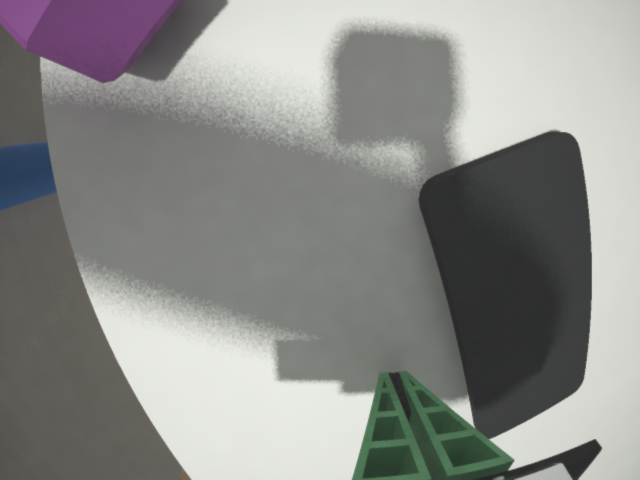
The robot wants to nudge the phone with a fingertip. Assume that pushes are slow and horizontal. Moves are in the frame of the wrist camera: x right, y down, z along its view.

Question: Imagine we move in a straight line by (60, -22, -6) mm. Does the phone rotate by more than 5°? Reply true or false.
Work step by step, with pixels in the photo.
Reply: The push goes from (391, 378) to (519, 325).
In the photo, it goes mostly right.
The center of mass is at (530, 316).
The push's line passes through the center of mass.
Pushing right, through the center of mass, slides it with almost no turn.
Answer: false
